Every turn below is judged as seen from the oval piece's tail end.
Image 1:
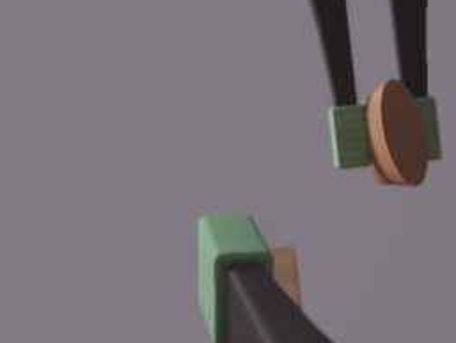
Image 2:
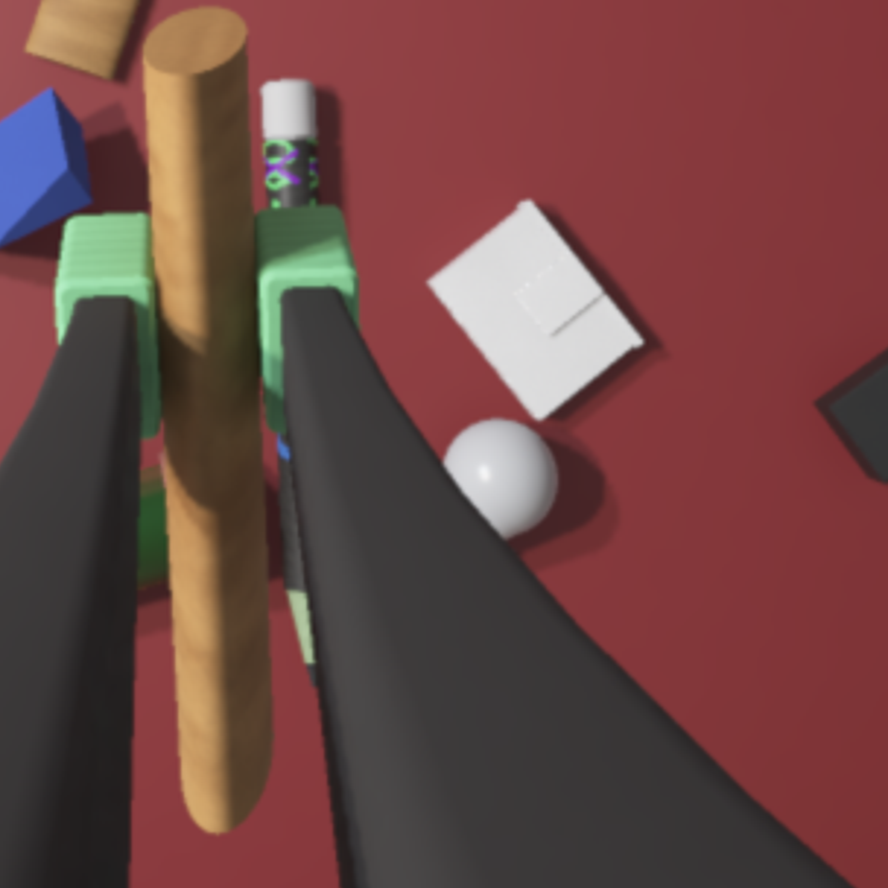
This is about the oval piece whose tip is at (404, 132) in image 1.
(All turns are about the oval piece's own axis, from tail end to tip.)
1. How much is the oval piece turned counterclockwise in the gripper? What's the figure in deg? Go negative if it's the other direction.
-6
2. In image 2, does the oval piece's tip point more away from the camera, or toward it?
away
